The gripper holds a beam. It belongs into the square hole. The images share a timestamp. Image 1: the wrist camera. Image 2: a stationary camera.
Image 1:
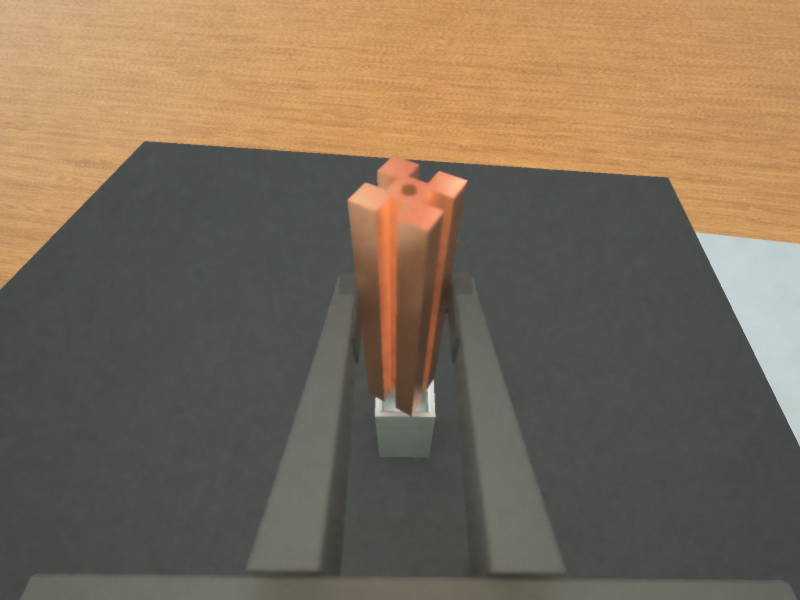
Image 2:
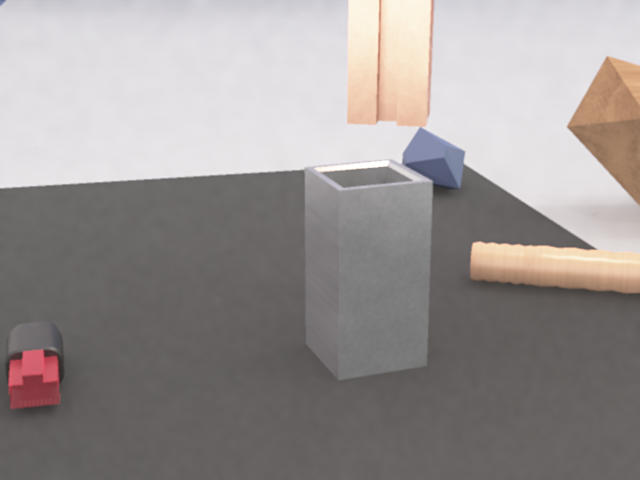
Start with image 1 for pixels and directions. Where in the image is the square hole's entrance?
[405, 388]
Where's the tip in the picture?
[402, 385]
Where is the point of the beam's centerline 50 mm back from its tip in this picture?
[404, 313]
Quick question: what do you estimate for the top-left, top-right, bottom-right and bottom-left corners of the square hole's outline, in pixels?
[383, 368], [427, 369], [428, 410], [381, 410]
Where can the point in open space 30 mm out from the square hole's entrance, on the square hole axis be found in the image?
[405, 353]
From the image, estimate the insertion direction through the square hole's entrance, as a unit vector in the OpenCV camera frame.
[0.00, 0.63, 0.78]
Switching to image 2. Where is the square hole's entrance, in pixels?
[367, 173]
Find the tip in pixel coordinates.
[389, 118]
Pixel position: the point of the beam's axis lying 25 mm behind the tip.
[392, 21]
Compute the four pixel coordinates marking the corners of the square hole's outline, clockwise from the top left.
[317, 168], [386, 162], [418, 179], [345, 186]
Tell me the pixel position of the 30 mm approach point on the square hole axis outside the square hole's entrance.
[368, 60]
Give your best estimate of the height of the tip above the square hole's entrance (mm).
14.8 mm
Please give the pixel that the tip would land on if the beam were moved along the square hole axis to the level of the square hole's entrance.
[388, 173]
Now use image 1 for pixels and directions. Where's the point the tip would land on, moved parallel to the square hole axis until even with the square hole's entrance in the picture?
[402, 400]
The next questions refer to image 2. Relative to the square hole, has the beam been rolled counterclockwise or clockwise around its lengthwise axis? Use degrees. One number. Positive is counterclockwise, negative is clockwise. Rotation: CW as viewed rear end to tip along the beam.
-29.1
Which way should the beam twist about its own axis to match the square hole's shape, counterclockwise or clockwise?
Counterclockwise
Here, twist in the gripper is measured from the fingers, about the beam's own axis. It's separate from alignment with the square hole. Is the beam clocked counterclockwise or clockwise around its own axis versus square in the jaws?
Clockwise
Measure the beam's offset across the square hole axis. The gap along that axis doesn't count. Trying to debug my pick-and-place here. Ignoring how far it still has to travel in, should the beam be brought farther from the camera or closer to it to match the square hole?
Closer
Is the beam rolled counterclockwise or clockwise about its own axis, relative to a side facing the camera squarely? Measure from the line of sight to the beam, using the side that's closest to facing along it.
Clockwise
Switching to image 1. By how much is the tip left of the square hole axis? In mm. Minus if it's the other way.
1.3
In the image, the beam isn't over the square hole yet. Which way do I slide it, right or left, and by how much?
Right, 1.3 mm
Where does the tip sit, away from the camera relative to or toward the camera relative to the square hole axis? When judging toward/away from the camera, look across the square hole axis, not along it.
Toward
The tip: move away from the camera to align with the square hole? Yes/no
Yes
